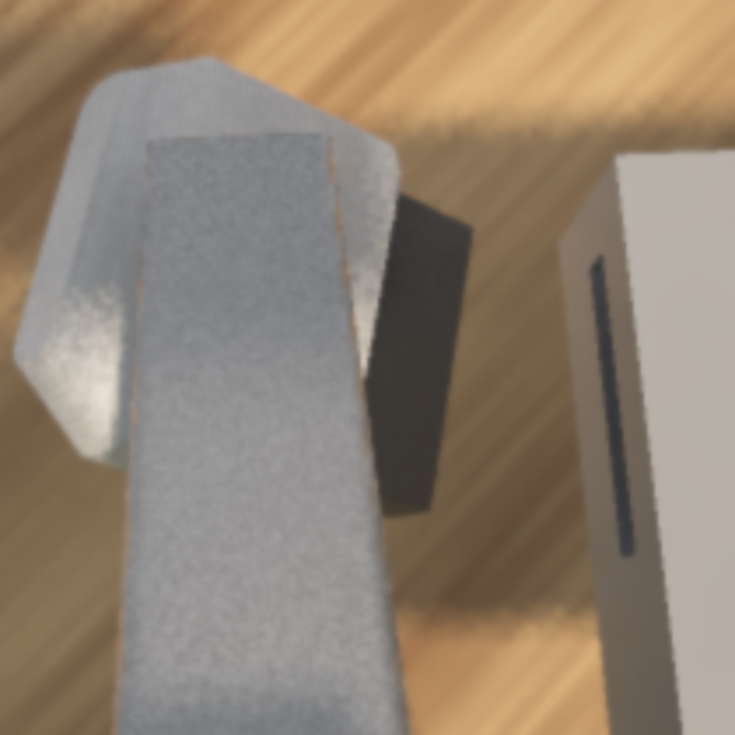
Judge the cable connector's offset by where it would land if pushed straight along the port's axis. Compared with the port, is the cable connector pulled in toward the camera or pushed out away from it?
Pulled in
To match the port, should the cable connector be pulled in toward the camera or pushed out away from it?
Pushed out
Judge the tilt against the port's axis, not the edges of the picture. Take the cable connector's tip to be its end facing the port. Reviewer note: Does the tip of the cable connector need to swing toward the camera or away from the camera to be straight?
The tip needs to swing 29° toward the camera.
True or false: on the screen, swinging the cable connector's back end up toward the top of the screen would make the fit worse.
True
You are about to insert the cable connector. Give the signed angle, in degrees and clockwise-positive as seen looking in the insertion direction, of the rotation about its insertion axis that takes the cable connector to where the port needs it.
+4°
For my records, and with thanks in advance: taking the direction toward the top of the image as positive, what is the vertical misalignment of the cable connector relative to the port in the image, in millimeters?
+2.9 mm
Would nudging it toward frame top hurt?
Yes
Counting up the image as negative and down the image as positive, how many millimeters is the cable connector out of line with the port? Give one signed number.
-2.9 mm
